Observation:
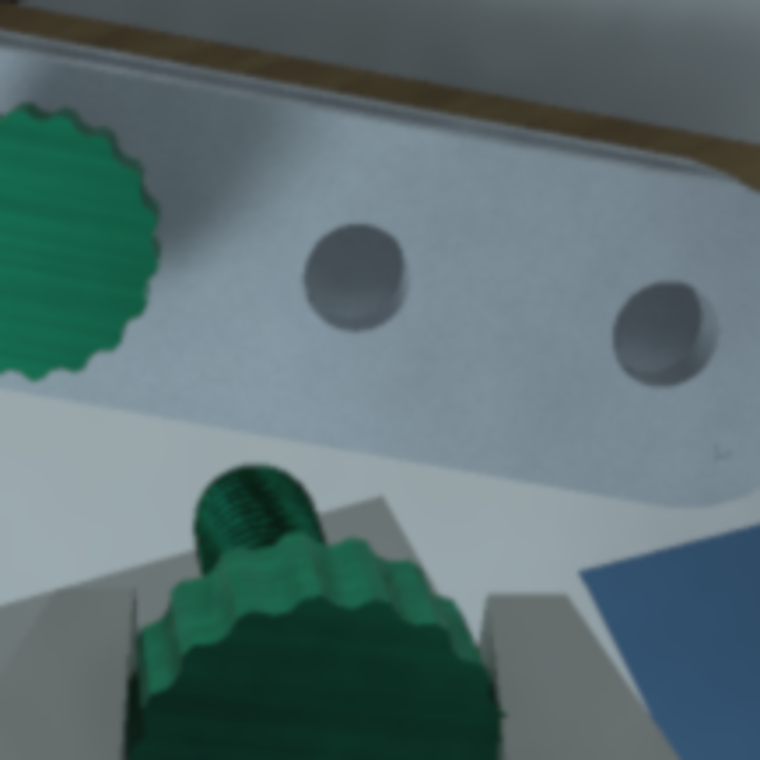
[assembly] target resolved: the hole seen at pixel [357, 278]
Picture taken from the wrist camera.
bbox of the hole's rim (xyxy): [303, 223, 410, 331]
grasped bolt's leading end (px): (253, 519)
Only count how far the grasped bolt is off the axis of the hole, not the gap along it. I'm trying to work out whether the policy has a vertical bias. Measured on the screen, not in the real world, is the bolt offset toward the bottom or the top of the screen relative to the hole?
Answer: Bottom
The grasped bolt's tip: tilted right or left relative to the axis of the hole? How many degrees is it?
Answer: left, 5°
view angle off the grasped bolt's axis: 23°
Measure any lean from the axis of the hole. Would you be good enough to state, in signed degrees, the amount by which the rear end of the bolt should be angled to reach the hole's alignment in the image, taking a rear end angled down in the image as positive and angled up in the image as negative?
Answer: -7°
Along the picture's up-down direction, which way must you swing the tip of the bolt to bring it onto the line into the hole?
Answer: Downward
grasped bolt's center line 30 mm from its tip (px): (299, 692)
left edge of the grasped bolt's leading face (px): (193, 521)
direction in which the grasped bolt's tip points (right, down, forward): [-0.08, -0.47, 0.88]
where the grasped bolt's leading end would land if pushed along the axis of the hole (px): (245, 388)
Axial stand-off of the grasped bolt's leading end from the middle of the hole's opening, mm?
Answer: Unclear from nearly end-on: roughly 34 to 56 mm. A look from the side would help.
